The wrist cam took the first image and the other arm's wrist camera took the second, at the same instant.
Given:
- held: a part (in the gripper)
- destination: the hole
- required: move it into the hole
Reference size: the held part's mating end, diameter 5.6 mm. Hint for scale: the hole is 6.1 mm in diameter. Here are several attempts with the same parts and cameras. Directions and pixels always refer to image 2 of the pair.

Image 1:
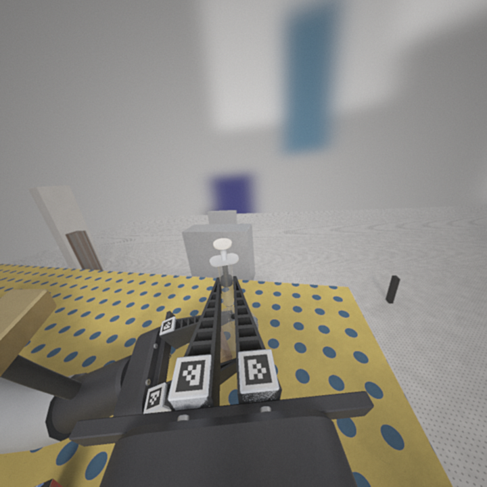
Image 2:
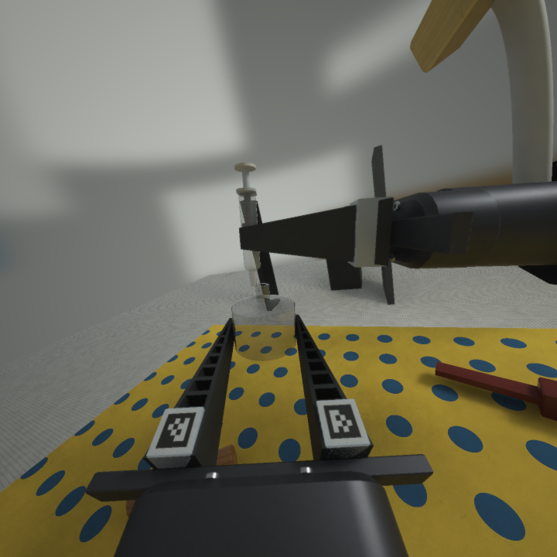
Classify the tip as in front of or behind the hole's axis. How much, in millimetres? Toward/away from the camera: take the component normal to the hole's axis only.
2 mm in front

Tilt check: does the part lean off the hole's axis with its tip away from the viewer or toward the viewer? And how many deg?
1 degree away

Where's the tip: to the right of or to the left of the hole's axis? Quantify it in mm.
6 mm left
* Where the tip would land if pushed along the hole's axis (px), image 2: (253, 286)
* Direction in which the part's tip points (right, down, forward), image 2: [0.05, 0.97, 0.22]
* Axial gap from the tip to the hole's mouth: 0 mm

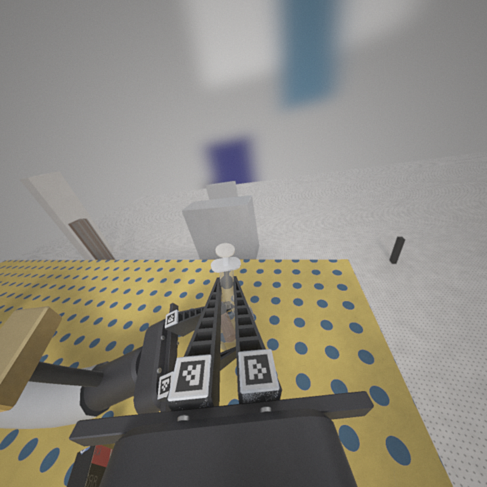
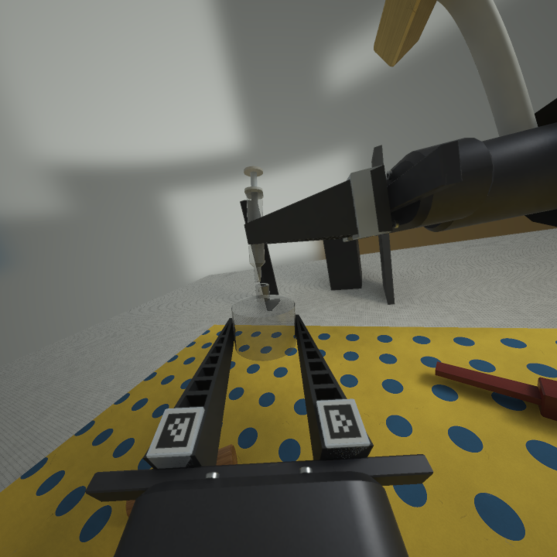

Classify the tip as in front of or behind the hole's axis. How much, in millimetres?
1 mm behind

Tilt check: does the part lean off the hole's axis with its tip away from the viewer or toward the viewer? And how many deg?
7 degrees toward

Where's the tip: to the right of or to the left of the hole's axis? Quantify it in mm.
3 mm left
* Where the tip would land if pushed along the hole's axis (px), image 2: (258, 284)
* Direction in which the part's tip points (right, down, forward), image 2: [0.03, 1.00, 0.08]
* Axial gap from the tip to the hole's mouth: 3 mm

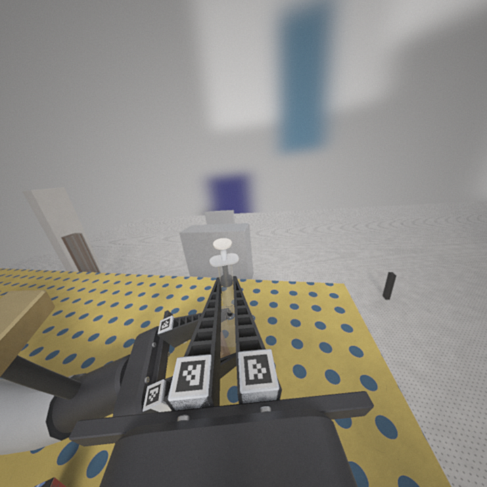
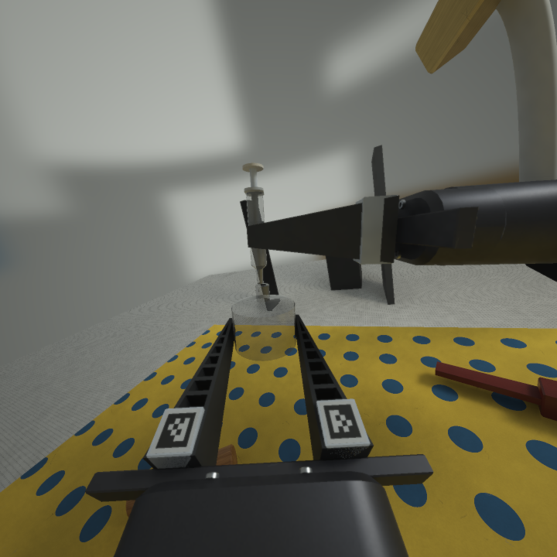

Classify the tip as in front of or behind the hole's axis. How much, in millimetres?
0 mm

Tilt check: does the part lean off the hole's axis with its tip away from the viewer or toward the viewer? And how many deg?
0 degrees

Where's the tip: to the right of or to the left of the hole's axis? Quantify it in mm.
1 mm left
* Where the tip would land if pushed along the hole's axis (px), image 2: (260, 284)
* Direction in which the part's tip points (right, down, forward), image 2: [0.05, 0.98, 0.21]
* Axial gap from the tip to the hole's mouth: 1 mm

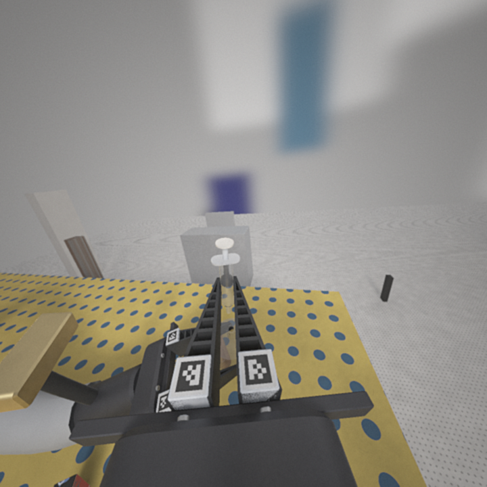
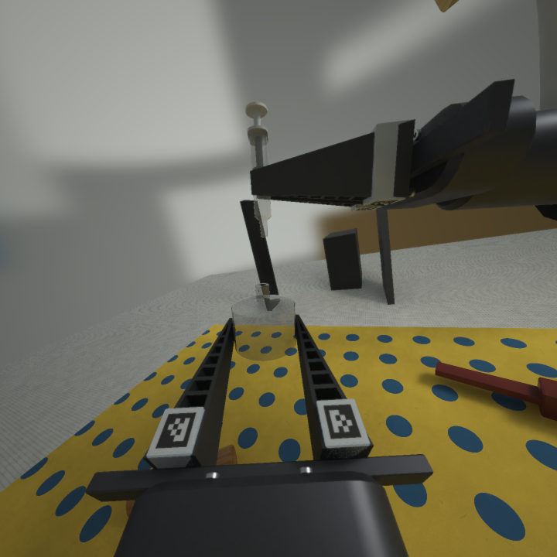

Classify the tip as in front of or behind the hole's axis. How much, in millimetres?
1 mm in front

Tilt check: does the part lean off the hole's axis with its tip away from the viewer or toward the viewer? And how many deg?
2 degrees toward

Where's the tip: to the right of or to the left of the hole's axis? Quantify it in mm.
4 mm right
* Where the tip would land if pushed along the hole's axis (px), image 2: (267, 284)
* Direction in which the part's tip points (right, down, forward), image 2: [0.06, 0.98, 0.18]
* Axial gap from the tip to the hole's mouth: 35 mm

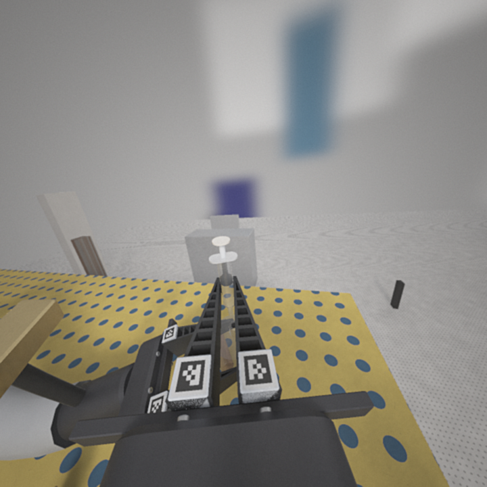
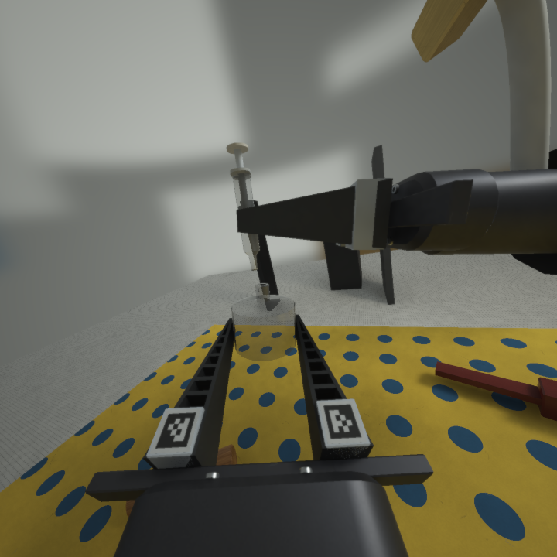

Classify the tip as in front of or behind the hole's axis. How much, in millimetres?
1 mm in front

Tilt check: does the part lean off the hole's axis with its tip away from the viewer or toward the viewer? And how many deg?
1 degree away

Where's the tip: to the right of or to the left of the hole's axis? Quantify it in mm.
5 mm left
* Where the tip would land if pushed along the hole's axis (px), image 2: (255, 285)
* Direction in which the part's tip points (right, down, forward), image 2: [0.11, 0.97, 0.23]
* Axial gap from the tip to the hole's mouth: 12 mm
